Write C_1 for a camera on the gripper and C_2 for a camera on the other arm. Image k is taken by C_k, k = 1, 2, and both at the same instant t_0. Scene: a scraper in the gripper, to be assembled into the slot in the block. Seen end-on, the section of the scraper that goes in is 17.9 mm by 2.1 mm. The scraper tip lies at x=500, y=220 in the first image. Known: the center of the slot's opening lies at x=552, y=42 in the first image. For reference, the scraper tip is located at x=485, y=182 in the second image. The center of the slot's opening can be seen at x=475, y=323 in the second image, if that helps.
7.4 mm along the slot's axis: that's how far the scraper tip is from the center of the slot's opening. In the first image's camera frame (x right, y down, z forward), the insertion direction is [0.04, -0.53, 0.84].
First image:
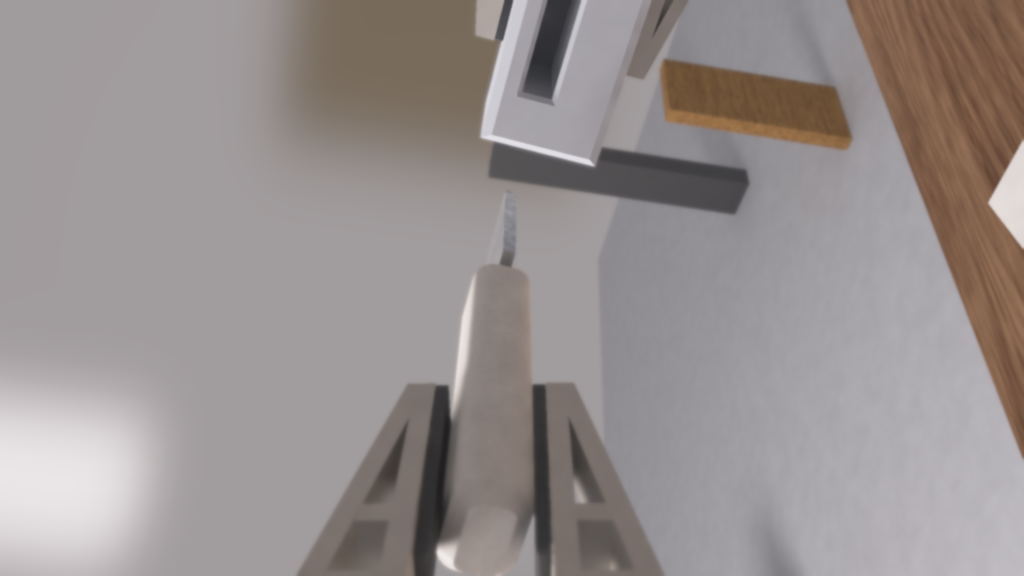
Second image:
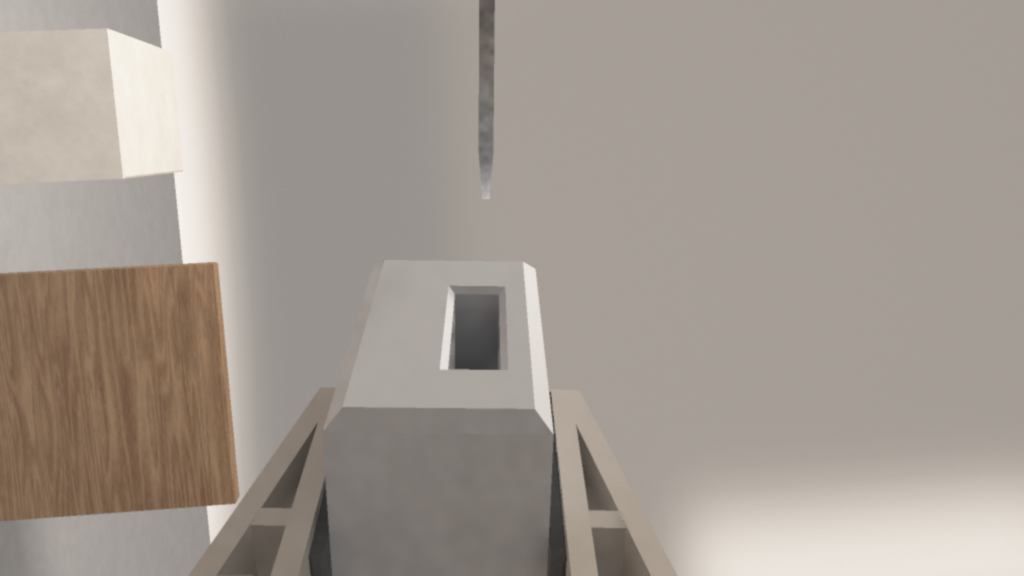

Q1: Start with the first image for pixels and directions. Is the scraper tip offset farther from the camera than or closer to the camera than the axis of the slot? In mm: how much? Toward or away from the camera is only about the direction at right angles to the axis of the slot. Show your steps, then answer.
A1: The first image: tip at x=500, y=220, slot at x=552, y=42
The second image: tip at x=485, y=182, slot at x=475, y=323
Let g be the gap along the axis, d the offset away from the first image's camera, and s the offset to the right in the first image
s ≈ -8.3 mm
In the first image it looks 33.6 mm out along the axis: 0.3 g + 0.95 d + 0.07 s = 33.6
In the second image it looks 21.8 mm out along the axis: 0.9 g + 0.43 d - 0.09 s = 21.8
Solving: g = 7.3 mm, d = 33.7 mm
Final answer: 33.7 mm farther
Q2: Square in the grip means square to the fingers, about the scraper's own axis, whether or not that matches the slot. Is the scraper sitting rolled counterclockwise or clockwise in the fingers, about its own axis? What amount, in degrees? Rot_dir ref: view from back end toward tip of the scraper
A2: 15° clockwise
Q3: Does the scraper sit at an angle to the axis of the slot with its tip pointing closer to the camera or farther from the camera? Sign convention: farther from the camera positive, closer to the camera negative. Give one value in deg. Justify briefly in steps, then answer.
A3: If it were straight, the scraper would be seen about 28° from end-on
It's seen about 24° from end-on
Its back end leans 28 - 24 = 4° closer to the camera, so its tip points farther from the camera
Final answer: 4
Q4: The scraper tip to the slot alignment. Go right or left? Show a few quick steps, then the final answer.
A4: Tip at x=500, y=220, slot at x=552, y=42
Gap along the axis ≈ 7.4 mm
Pushed straight in, it lands at x=501, y=202
Its miss has a component of 42.7 px left
Scale that way ≈ 5.13 px/mm
Offset = 42.7 / 5.13 = 8.3 mm
Final answer: Right
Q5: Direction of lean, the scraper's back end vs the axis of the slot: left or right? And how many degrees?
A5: 1° right
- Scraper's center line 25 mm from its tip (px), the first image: x=497, y=278
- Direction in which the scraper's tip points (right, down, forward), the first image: [0.01, -0.47, 0.88]
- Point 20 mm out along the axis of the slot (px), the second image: x=476, y=167
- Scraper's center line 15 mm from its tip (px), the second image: x=486, y=87
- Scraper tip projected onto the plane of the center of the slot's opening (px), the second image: x=485, y=228
